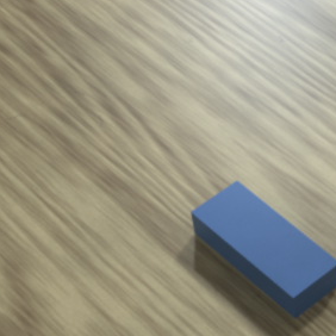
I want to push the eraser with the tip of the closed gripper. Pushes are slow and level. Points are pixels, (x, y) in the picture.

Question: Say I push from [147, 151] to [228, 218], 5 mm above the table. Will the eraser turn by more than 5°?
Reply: No
